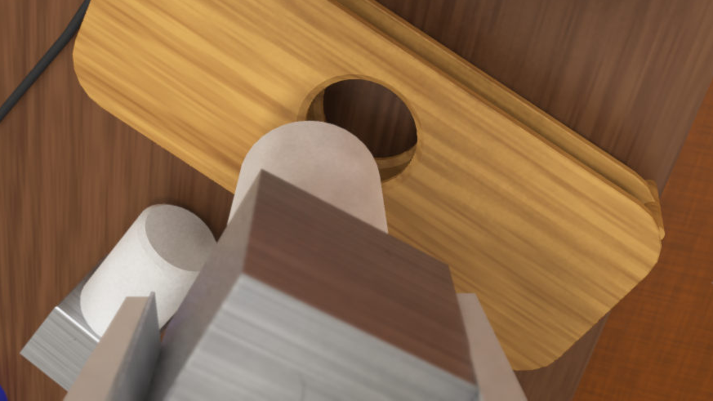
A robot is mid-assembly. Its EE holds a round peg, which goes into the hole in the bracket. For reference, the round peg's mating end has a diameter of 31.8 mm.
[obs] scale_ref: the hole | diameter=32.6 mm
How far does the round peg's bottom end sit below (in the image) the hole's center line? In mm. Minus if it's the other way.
-8

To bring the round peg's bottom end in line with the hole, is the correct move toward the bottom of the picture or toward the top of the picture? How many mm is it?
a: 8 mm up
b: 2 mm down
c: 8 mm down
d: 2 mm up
c

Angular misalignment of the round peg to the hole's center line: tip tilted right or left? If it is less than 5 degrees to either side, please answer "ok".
left

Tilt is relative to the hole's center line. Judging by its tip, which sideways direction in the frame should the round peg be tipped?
Right

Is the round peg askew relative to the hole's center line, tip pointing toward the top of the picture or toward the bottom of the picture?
down

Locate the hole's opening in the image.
(358, 136)

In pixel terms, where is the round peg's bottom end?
(309, 183)

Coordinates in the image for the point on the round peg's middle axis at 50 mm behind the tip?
(303, 309)

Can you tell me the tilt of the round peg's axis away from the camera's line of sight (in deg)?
25.3 degrees

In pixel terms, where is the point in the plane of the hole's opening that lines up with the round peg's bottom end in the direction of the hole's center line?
(357, 109)

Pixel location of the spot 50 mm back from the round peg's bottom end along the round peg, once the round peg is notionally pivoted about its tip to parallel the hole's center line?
(223, 315)
